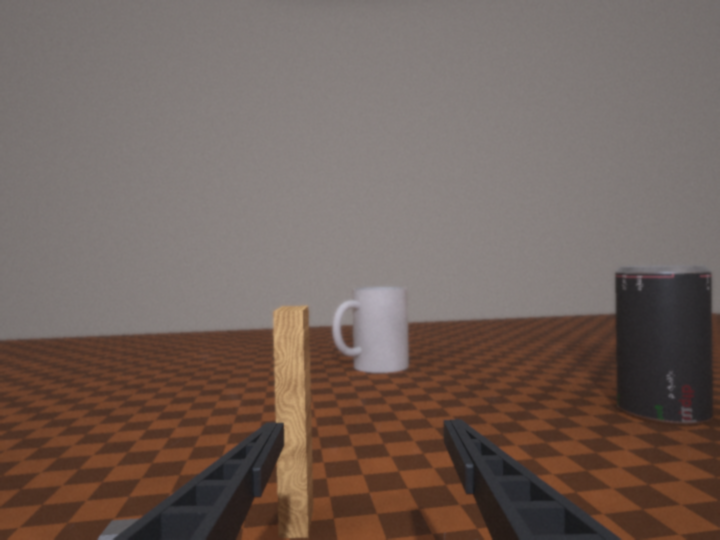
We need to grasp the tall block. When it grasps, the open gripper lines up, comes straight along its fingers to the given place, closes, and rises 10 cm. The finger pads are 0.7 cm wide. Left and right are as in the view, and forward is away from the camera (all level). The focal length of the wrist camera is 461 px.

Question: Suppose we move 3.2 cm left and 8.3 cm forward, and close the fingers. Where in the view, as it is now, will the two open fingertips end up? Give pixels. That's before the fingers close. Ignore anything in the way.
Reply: (247, 373) and (347, 371)

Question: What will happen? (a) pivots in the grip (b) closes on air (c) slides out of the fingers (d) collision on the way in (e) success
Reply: e

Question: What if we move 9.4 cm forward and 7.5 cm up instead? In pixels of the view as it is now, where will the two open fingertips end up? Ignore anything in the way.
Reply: (310, 222) and (407, 220)

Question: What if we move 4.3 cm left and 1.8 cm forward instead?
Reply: (173, 417) and (313, 415)

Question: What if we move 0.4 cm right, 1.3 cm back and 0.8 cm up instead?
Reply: (288, 421) and (463, 418)

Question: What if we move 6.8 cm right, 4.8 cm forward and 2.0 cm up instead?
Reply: (463, 340) and (583, 337)
